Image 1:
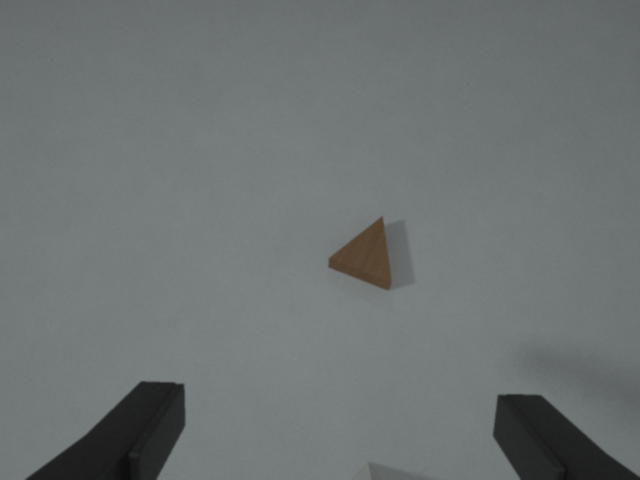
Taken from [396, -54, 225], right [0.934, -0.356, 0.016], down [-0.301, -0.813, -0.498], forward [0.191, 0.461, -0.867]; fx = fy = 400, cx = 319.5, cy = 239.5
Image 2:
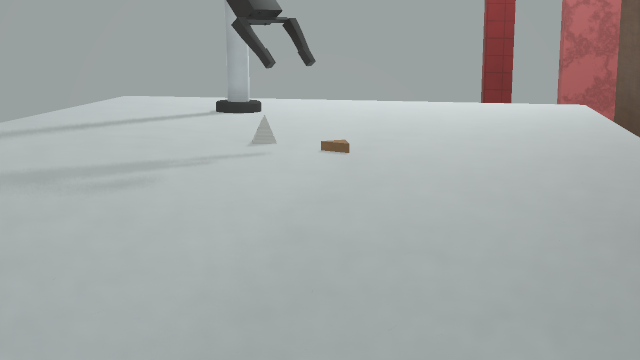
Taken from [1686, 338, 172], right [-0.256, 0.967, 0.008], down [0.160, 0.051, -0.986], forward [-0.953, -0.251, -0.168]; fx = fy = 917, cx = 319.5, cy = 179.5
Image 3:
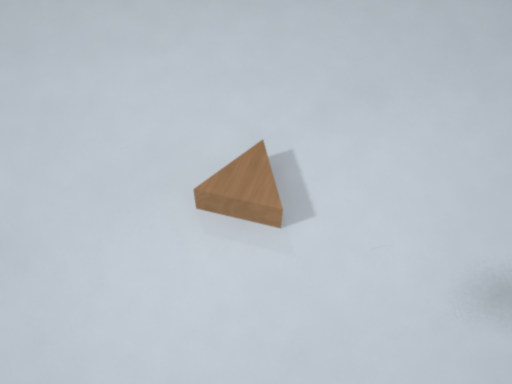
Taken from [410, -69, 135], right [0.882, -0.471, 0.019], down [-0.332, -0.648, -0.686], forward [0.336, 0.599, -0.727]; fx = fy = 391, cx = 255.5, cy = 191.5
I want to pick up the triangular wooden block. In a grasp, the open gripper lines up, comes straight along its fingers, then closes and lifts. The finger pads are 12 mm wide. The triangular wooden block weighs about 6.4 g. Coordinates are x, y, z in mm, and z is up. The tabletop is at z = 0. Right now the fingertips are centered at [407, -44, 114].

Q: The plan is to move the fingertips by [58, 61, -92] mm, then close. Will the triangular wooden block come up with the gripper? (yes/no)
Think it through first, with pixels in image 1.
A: Open fingertips: [313, 278] and [456, 283]
Their height above the table: 22 mm
Way in: clear.
Between the pads: nothing. They close 9 mm short of it.
Answer: no
